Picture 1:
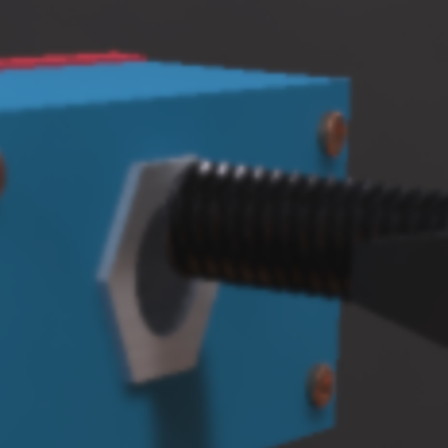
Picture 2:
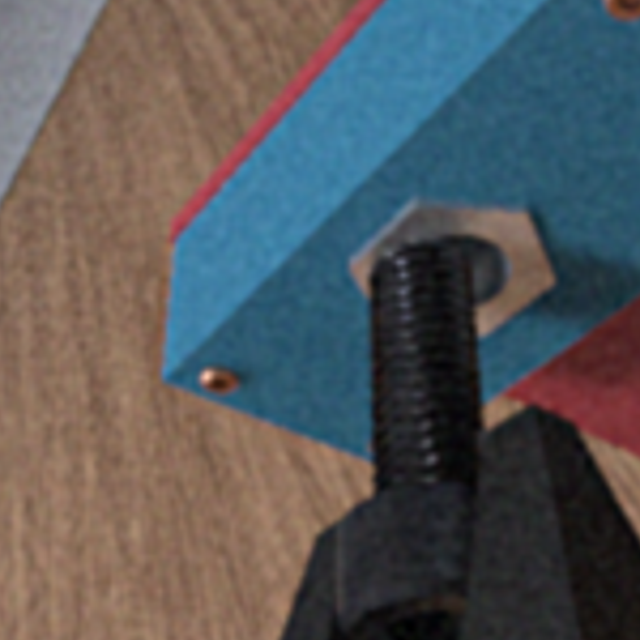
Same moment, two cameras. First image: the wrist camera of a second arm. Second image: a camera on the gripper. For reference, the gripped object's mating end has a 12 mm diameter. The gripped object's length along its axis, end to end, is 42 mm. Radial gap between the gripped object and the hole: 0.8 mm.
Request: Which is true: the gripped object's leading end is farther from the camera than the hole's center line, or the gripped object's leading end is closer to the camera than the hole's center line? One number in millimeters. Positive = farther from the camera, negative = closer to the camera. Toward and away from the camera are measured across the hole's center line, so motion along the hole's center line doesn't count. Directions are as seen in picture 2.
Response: -3.5
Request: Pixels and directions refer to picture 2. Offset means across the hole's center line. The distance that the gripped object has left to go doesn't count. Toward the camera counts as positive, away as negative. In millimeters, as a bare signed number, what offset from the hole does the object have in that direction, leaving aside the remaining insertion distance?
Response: 3.5
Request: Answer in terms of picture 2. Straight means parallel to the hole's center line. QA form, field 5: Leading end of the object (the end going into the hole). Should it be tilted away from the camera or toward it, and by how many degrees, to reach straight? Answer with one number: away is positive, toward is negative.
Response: 2.8°
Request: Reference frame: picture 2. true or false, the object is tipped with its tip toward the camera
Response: true
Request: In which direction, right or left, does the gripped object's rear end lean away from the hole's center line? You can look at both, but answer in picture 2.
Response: left
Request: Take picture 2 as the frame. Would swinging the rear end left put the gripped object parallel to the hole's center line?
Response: no
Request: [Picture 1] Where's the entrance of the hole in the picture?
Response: (168, 269)
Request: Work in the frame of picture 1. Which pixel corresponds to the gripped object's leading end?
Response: (190, 219)
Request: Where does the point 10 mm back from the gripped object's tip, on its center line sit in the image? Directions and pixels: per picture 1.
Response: (280, 231)
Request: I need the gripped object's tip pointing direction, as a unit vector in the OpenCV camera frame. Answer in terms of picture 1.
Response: [-0.91, -0.15, 0.38]
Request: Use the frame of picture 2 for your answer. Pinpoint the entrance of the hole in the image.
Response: (453, 275)
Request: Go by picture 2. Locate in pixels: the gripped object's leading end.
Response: (420, 273)
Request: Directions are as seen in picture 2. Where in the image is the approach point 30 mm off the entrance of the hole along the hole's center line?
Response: (478, 498)
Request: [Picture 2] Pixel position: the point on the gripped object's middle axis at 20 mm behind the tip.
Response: (427, 424)
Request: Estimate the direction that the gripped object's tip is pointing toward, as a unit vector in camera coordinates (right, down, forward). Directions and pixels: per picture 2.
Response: [0.00, -0.83, 0.55]
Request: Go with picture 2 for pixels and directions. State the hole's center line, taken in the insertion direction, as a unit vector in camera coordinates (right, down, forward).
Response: [-0.02, -0.80, 0.60]
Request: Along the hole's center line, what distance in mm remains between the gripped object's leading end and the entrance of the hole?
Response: 2.3 mm
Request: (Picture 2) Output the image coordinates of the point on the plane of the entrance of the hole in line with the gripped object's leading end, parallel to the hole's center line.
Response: (419, 258)
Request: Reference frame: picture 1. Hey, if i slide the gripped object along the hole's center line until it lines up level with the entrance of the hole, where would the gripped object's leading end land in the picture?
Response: (170, 217)
